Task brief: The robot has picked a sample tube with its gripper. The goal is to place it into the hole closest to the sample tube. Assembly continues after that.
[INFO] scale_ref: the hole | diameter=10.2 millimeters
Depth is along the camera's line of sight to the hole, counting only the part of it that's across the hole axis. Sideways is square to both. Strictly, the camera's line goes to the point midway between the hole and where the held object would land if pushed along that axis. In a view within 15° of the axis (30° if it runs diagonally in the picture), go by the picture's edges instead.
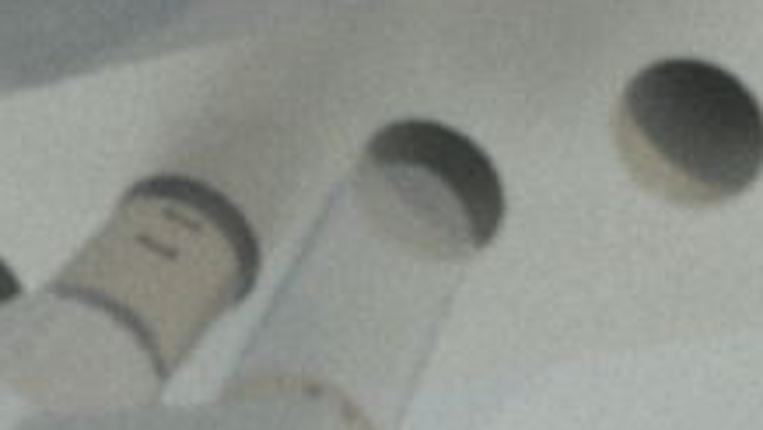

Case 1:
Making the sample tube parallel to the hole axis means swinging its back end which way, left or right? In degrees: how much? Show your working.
Tip at (402, 224)
10 mm back along its center line: (362, 306)
If it were straight, that would be at (347, 300)
The difference has a component of 15.6 px right
At about 17.69 px/mm, that's 15.6 / 17.69 = 0.9 mm
Its back end leans asin(0.9 / 10) = 5° that way, so its tip points left
Final answer: 5° left

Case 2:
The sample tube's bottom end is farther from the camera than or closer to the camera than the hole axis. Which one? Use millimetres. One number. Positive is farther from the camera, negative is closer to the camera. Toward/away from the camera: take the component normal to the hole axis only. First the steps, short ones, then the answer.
Tip at (402, 224), hole at (429, 192)
Gap along the axis ≈ 9.0 mm
Pushed straight in, it lands at (446, 164)
Its miss has a component of 32.6 px closer to the camera
Scale that way ≈ 12.77 px/mm
Offset = 32.6 / 12.77 = 2.6 mm
Final answer: -2.6
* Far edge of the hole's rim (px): (392, 243)
